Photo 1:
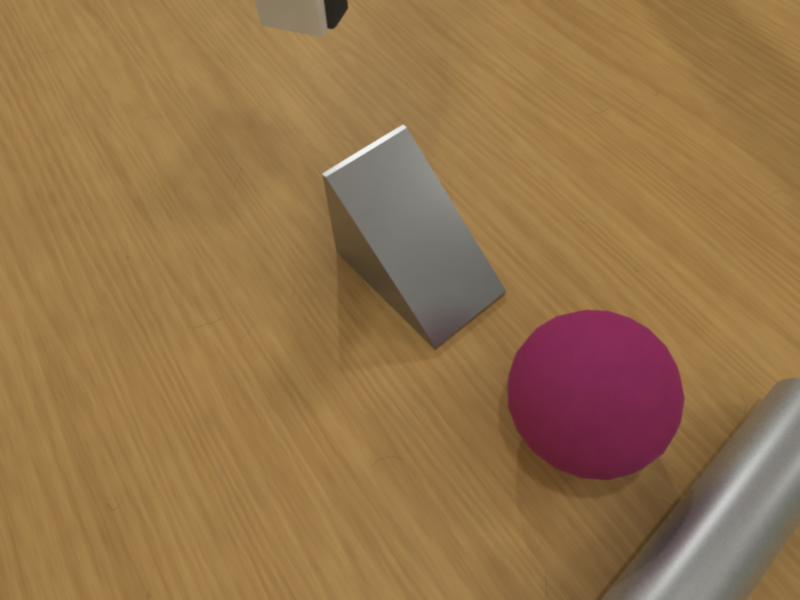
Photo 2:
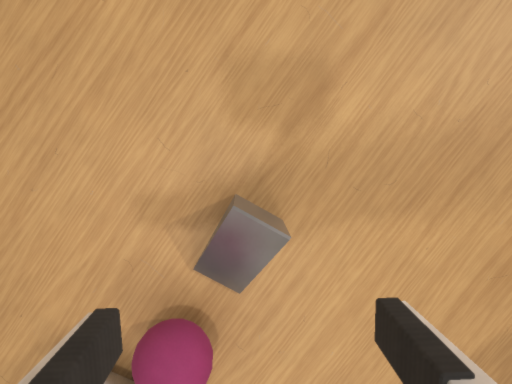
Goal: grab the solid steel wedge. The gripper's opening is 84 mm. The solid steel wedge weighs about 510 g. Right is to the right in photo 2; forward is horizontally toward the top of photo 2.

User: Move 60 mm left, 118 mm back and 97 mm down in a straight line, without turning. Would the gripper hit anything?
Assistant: No
